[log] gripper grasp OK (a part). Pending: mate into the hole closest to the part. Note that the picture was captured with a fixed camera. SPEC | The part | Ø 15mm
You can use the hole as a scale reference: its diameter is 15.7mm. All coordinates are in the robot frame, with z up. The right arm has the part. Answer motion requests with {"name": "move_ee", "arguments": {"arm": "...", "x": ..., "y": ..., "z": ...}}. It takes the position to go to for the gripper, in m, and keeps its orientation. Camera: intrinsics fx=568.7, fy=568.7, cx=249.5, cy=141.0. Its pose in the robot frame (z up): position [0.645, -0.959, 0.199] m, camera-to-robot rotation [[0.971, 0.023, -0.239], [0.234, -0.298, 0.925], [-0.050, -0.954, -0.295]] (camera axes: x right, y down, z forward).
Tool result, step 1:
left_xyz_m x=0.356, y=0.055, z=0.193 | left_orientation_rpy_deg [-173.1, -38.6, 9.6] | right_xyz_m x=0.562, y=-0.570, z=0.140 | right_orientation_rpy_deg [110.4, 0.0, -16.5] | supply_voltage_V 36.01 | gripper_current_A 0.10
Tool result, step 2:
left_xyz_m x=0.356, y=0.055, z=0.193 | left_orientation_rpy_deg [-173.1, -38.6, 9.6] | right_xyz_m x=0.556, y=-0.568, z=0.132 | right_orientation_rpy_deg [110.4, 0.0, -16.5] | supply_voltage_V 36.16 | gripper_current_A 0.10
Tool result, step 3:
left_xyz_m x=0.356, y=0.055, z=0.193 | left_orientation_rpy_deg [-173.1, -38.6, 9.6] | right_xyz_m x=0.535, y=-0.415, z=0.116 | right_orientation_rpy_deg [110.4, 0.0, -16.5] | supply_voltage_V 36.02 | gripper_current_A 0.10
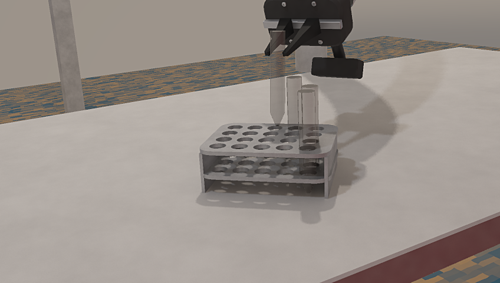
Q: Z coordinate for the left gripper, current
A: 0.193 m
